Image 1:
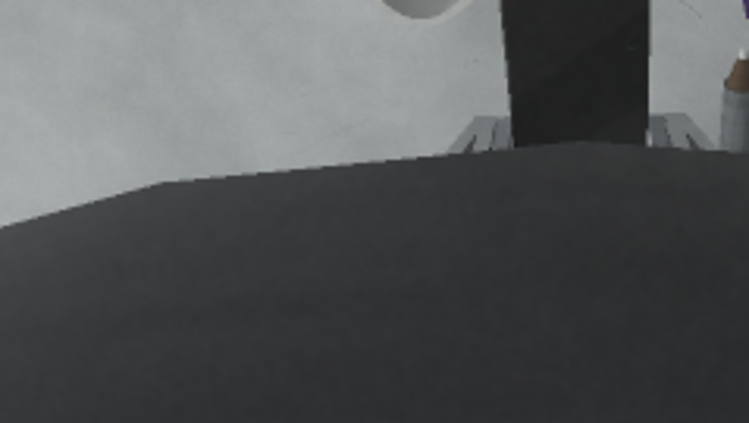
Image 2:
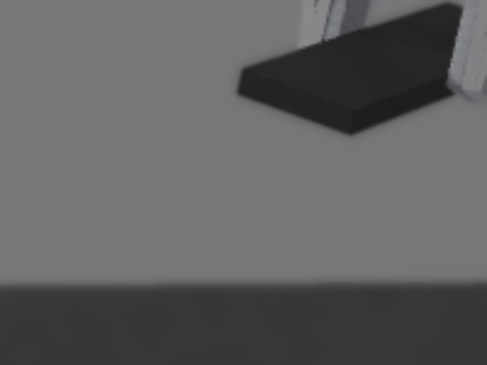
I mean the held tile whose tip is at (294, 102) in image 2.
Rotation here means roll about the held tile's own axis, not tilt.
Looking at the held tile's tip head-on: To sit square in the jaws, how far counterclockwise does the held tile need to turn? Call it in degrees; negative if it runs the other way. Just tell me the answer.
12
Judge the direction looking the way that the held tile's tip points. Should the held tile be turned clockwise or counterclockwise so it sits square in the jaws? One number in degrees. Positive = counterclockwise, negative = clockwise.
-12
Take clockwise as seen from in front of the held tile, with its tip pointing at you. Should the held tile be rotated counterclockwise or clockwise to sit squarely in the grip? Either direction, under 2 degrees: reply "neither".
counterclockwise
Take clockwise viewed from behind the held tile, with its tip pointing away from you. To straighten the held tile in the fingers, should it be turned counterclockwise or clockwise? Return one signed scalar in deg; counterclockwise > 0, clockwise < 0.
-12
